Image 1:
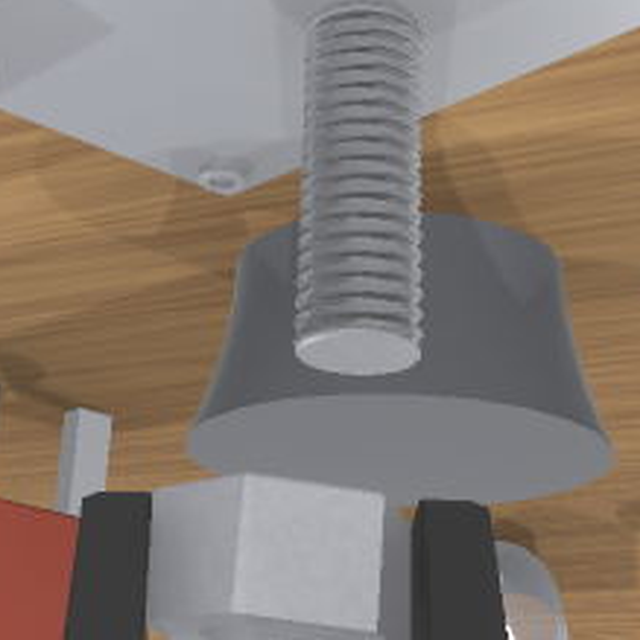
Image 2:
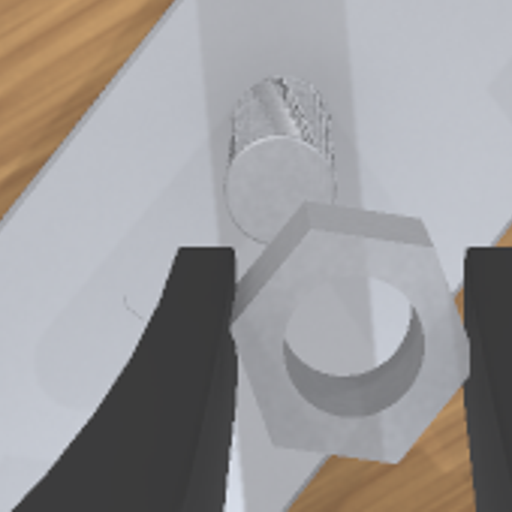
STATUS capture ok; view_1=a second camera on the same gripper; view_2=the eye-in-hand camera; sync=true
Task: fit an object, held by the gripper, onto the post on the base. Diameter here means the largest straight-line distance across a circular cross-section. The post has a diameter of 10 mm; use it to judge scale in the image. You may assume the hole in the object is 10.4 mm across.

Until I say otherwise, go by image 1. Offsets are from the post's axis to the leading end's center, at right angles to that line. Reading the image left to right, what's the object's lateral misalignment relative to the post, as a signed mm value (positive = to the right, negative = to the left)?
-5 mm

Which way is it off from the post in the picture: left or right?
Left

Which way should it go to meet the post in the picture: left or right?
Right

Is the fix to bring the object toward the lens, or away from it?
Away from the lens, 6 mm.

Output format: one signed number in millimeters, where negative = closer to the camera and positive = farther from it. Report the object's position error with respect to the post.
-6

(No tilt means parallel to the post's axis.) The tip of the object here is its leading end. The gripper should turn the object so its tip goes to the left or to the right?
So the tip goes to the left.

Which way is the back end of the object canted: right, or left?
It's canted left.

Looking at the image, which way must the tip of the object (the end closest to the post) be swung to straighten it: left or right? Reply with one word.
left
